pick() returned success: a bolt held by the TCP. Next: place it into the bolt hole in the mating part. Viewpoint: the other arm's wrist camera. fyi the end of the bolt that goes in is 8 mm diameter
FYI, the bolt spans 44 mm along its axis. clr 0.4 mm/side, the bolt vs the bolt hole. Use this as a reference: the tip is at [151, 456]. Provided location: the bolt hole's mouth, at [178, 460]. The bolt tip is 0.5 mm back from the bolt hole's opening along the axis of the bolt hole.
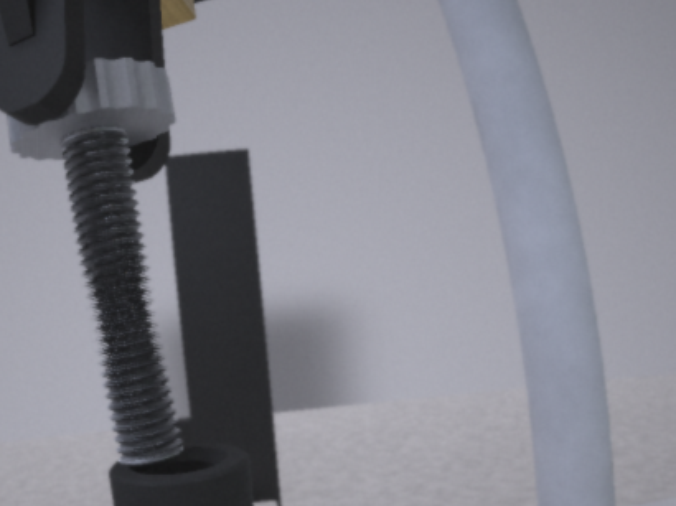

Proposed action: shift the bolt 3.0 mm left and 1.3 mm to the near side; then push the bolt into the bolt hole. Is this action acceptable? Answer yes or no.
No. That move goes the wrong way. Tilt the bolt's rear end 5° right, pivoting on its tip. Shift the bolt 3.0 mm right and 1.3 mm to the near side. Then push it straight in.
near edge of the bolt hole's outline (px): [180, 470]
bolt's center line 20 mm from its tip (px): [118, 286]
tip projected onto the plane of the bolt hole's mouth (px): [152, 460]
